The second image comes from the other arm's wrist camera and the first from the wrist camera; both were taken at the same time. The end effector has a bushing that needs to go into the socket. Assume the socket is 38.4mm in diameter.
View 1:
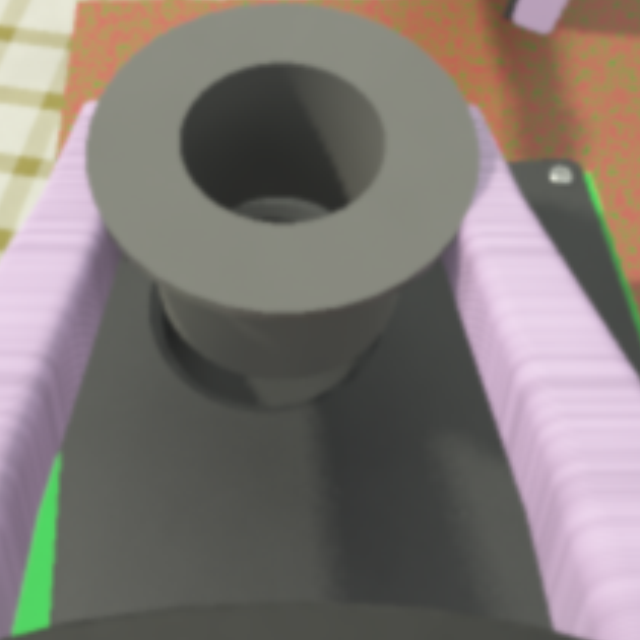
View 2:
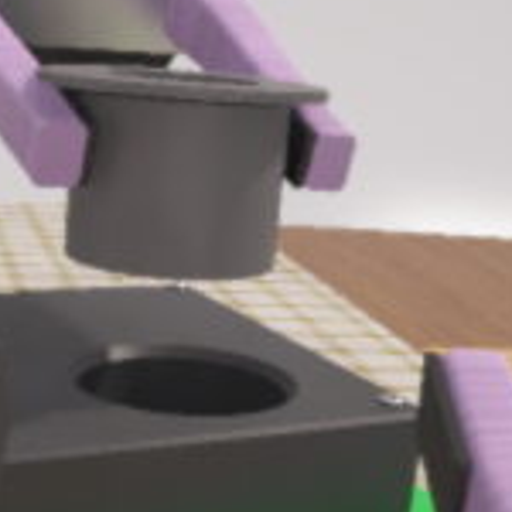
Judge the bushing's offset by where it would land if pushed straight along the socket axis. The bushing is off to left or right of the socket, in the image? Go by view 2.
Left
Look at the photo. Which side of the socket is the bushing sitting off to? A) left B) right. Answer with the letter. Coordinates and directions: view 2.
A
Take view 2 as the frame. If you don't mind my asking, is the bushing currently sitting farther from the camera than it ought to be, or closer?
farther
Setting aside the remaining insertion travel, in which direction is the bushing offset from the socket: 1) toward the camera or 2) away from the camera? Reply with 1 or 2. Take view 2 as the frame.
2
